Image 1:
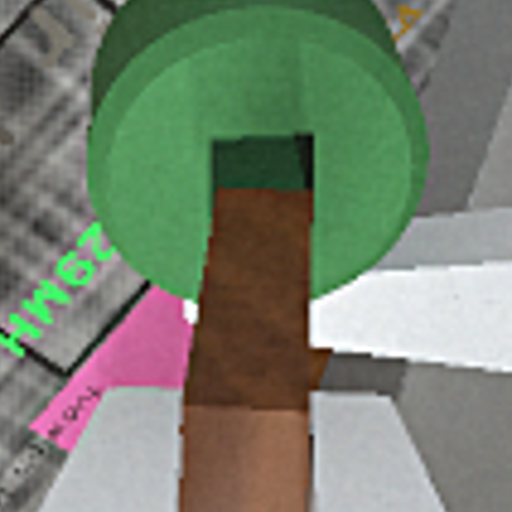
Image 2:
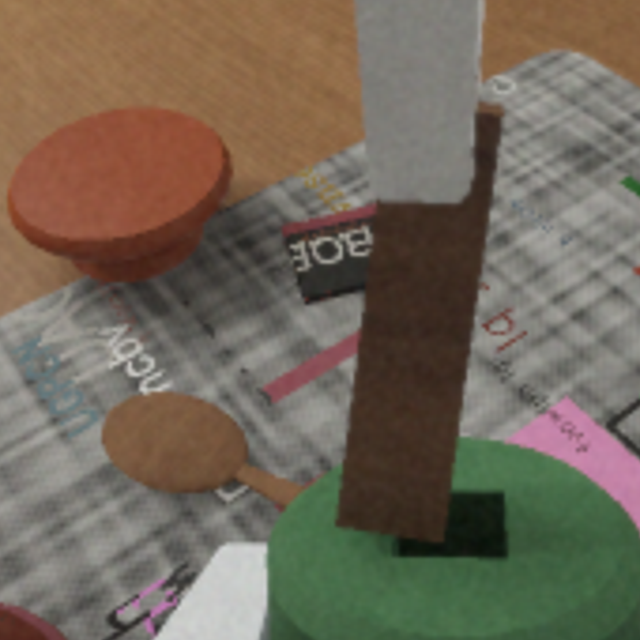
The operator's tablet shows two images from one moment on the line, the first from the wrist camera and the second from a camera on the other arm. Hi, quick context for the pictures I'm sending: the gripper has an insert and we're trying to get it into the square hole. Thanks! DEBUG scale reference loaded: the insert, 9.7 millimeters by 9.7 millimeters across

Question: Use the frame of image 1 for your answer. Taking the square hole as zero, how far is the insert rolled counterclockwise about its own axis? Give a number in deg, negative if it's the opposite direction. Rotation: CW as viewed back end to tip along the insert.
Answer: -2
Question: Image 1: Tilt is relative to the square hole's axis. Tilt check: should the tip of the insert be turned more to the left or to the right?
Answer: left
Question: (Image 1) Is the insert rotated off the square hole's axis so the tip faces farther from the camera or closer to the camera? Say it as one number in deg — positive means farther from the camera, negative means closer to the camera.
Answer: 8
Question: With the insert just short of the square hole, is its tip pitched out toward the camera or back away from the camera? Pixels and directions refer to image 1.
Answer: Back away from the camera
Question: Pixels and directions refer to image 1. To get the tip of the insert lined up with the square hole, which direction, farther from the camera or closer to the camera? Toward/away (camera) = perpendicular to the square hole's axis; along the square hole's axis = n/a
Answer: Closer
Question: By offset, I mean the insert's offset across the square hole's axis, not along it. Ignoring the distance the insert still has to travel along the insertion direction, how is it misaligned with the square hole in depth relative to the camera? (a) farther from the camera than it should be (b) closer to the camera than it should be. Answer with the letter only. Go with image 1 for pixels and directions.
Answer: a
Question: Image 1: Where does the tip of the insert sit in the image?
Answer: [263, 233]
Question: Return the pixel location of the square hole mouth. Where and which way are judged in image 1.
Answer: [262, 181]
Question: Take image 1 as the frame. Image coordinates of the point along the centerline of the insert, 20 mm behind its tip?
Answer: [254, 337]
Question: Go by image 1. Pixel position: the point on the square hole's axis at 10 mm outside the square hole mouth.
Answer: [271, 237]
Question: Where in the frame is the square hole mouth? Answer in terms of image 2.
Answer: [450, 522]
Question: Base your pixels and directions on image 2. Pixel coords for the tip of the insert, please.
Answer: [394, 509]
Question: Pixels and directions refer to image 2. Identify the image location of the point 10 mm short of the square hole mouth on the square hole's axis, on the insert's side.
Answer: [451, 426]
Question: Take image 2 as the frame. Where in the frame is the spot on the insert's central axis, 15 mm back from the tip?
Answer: [414, 355]
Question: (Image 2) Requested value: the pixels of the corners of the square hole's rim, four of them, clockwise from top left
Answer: [397, 490], [504, 491], [509, 558], [390, 556]
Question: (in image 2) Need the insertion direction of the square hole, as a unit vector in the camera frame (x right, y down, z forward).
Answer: [-0.01, 0.97, 0.26]
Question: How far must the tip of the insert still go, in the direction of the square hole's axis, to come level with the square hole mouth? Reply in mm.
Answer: 1.3 mm
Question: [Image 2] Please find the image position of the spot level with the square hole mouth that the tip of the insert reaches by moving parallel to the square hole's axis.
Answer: [394, 522]
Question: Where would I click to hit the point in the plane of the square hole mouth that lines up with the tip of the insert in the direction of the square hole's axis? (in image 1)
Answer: [262, 226]
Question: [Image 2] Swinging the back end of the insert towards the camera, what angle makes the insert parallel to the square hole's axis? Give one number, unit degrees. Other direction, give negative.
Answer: 7
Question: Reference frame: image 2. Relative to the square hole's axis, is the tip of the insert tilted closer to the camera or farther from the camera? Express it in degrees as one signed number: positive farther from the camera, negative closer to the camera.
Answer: -7
